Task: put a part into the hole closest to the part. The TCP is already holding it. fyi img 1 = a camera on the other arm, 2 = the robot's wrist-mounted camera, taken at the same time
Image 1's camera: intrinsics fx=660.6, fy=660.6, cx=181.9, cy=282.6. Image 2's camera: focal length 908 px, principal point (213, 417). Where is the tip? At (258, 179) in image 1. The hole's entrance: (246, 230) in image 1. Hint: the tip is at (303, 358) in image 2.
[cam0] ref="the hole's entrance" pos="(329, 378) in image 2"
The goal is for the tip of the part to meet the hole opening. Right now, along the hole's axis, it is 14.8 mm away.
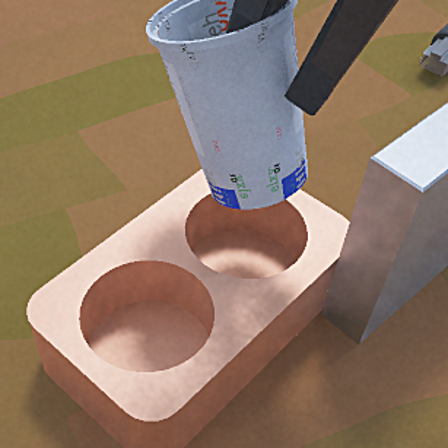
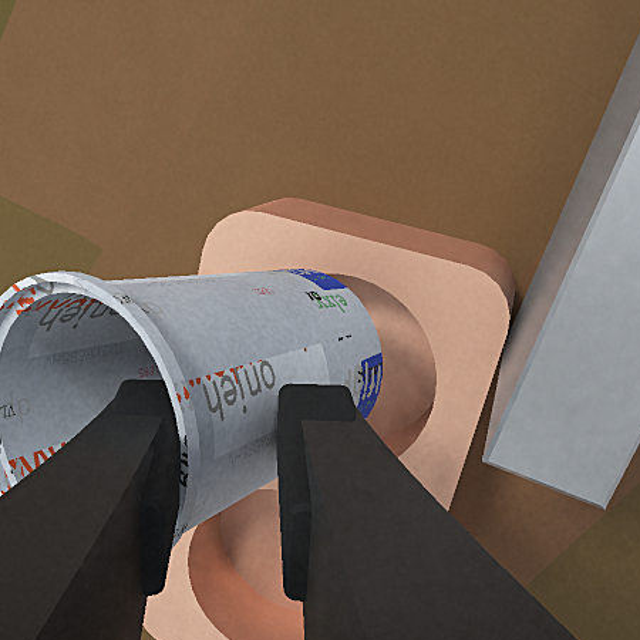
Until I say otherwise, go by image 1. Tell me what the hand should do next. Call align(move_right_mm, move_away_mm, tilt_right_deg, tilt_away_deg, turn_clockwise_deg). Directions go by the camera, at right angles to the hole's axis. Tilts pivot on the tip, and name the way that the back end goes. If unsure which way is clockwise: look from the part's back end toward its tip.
align(-1.6, -7.2, 17, -9, 0)
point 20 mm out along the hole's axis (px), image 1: (252, 183)
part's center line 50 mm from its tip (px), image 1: (220, 12)
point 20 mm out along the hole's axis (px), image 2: (301, 411)
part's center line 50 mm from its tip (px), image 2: (76, 428)
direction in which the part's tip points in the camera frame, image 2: [0.63, -0.22, 0.75]
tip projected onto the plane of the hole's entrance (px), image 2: (323, 338)
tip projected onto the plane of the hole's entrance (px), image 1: (253, 213)

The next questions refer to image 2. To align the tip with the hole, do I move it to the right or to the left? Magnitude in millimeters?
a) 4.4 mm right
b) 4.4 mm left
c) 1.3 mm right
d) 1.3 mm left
c

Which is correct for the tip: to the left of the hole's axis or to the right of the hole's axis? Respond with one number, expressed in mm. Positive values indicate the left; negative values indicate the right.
1.3
